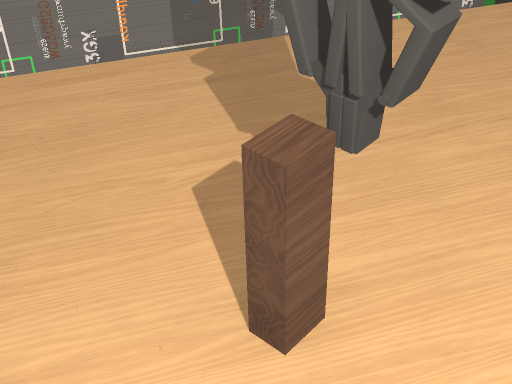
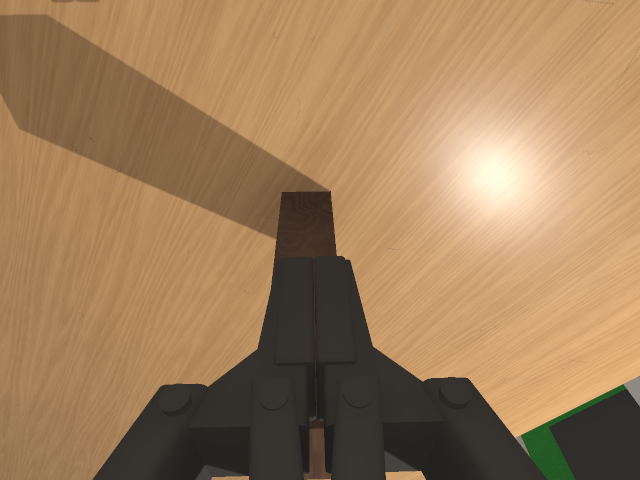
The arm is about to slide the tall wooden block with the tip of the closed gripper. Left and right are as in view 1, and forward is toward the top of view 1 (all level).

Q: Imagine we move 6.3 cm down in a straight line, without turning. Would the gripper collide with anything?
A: No.
